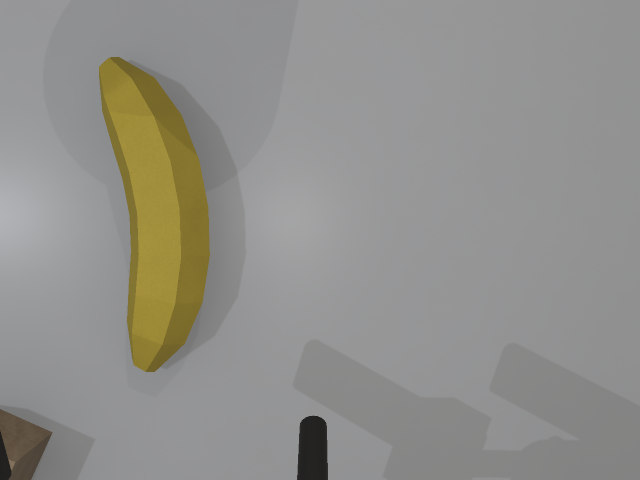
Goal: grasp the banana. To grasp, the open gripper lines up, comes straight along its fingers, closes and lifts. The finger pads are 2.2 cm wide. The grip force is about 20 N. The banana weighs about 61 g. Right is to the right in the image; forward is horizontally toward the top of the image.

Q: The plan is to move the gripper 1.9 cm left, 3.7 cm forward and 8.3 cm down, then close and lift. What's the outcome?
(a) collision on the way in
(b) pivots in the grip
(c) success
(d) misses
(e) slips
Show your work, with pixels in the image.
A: Open fingertips: (82, 264) and (258, 267)
Their height above the table: 1.2 cm
Way in: clear.
The fingers overlap it by 1.8 cm from their tips.
Width at the pads: 3.1 cm
Once gripped, the pads press on it about 15° from head-on.
Weight: about 61 g
Center of mass: (158, 212)
The pads can hold that.
Answer: c

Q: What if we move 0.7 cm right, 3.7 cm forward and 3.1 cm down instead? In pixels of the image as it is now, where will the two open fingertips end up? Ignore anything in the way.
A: (89, 276) and (323, 281)

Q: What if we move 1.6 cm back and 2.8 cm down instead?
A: (65, 454) and (302, 458)
